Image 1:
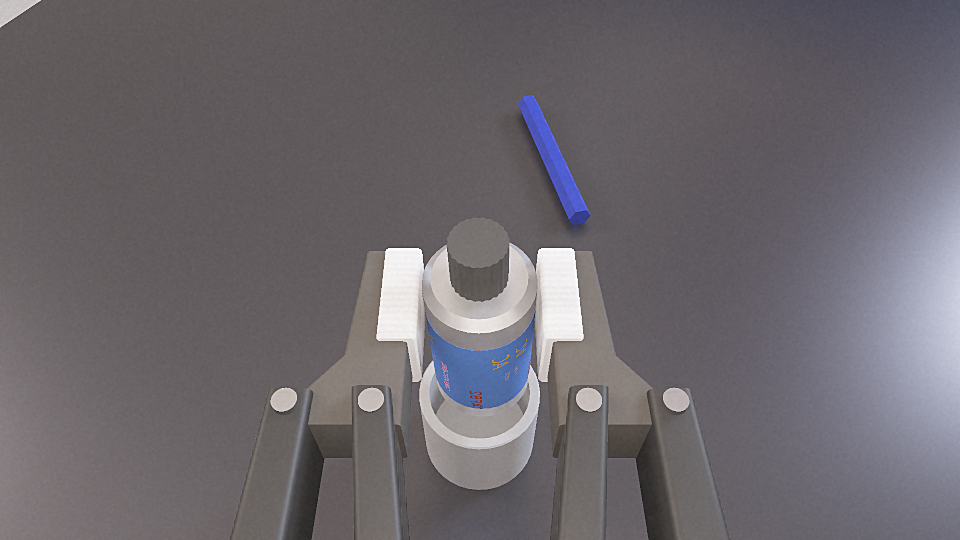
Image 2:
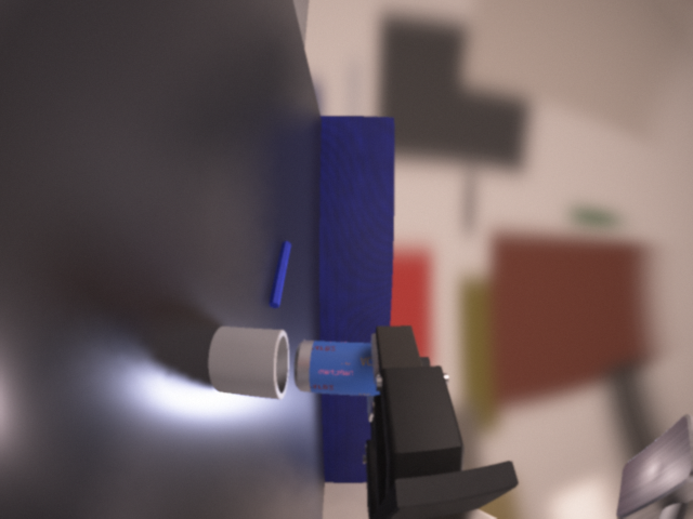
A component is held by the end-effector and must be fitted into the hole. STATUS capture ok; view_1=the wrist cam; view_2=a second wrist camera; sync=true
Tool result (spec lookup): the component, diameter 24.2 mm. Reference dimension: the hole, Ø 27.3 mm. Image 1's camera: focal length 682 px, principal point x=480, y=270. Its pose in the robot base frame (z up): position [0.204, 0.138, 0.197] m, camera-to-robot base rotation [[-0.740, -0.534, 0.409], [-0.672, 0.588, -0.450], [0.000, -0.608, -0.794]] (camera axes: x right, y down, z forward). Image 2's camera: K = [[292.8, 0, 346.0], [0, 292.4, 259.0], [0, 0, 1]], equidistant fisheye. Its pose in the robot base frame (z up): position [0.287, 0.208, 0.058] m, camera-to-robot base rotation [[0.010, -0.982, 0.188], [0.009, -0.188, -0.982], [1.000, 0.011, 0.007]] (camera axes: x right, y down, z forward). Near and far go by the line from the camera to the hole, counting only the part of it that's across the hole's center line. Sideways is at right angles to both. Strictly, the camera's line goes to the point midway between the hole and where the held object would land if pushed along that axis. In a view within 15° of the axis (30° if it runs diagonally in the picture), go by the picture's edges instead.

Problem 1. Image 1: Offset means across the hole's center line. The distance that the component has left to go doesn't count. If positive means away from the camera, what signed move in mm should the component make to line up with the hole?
-1 mm
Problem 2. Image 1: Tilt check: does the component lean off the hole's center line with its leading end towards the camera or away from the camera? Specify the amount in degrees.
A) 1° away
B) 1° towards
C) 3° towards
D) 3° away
D
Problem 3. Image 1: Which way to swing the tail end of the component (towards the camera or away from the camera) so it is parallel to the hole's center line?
Away
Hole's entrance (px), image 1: x=479, y=391
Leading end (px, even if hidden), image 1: x=482, y=375
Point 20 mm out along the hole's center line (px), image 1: x=479, y=353
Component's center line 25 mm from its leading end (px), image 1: x=481, y=329
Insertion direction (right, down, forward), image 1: [0.00, 0.61, 0.79]
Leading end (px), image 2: x=298, y=365
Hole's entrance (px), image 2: x=282, y=364
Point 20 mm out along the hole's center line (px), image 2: x=326, y=366
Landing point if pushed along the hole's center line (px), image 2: x=283, y=364
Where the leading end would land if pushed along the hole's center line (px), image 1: x=482, y=388
